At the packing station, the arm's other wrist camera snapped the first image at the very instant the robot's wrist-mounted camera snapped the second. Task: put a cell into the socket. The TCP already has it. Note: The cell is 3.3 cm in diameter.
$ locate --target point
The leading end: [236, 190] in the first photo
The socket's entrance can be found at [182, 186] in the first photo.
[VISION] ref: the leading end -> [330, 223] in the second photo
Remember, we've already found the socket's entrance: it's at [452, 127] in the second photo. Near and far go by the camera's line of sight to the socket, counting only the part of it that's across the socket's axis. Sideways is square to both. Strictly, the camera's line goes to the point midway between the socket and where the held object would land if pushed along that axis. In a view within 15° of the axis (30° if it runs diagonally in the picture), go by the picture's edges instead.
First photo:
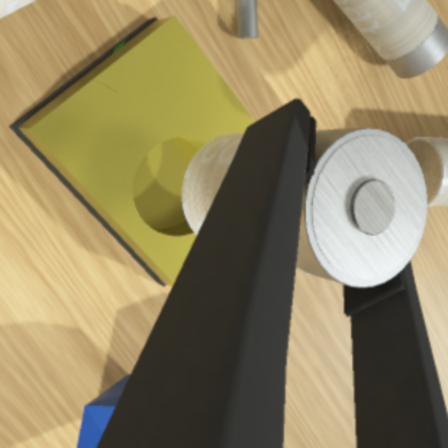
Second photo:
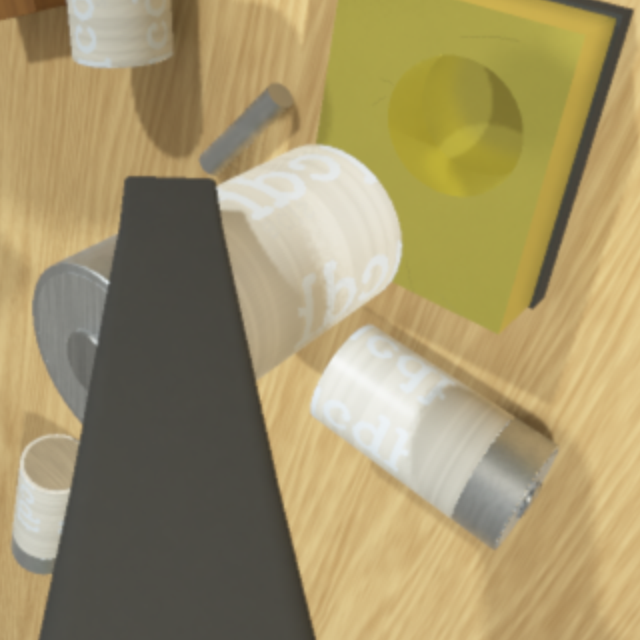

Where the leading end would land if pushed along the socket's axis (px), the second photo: [450, 151]
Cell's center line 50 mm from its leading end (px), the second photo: [147, 331]
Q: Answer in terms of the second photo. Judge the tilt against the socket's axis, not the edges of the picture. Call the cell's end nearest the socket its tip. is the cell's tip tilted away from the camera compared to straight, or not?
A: no
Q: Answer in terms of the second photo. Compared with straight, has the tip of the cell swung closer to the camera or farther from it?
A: closer
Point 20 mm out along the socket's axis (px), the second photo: [409, 151]
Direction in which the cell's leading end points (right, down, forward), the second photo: [0.69, -0.32, 0.65]
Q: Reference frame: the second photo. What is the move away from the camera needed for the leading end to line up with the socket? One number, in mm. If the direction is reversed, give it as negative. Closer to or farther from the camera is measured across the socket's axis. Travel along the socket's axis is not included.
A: -4
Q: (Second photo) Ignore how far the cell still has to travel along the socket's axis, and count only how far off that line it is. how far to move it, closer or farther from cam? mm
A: closer, 4 mm
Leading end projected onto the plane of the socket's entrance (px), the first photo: [169, 175]
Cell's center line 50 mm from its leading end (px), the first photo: [340, 203]
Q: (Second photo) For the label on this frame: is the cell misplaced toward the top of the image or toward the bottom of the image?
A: Bottom
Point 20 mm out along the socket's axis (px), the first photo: [206, 192]
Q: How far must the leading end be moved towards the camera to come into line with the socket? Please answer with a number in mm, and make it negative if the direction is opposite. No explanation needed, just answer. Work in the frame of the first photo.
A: -6
